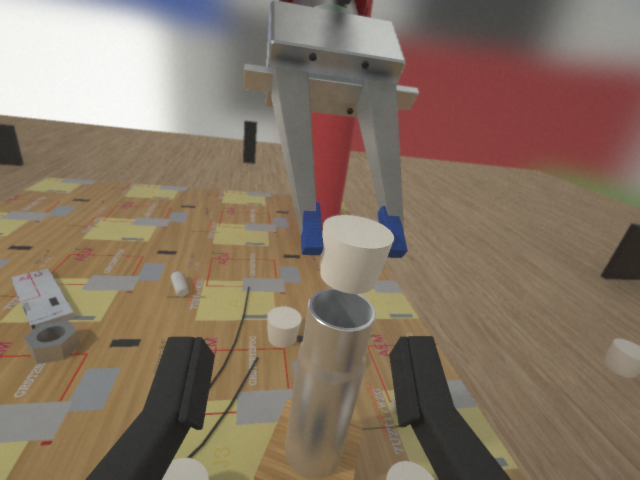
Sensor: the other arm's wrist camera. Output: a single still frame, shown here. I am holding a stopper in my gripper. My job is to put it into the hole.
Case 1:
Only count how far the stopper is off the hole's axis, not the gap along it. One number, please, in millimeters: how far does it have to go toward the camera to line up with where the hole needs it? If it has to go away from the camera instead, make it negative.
+1.5 mm
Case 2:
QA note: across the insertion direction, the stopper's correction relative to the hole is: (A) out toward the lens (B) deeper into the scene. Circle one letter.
A
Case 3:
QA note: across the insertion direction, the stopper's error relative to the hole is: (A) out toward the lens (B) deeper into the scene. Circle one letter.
B
